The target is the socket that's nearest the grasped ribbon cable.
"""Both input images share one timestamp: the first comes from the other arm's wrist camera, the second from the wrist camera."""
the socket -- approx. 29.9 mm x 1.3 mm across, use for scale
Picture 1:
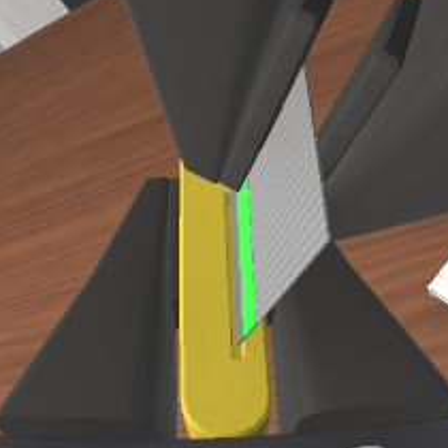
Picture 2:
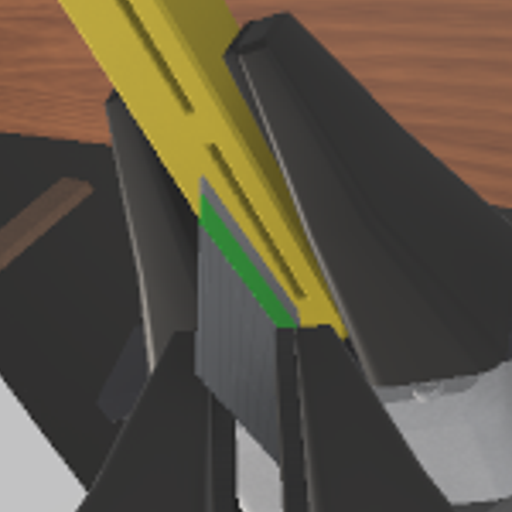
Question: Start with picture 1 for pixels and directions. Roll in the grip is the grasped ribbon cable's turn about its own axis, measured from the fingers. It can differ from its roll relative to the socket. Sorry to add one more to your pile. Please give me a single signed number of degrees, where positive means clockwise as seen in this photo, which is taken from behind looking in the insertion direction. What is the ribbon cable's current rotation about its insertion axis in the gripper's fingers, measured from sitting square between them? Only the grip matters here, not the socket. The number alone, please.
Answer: -26
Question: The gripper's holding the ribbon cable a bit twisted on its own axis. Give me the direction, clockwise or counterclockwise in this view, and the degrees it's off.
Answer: Counterclockwise, 26°
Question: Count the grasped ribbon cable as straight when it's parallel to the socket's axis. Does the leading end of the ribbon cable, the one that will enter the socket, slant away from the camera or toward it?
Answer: away
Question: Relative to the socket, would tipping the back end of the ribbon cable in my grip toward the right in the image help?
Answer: No
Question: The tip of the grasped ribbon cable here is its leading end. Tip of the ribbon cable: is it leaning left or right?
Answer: Left.
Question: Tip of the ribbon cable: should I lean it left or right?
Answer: Right.
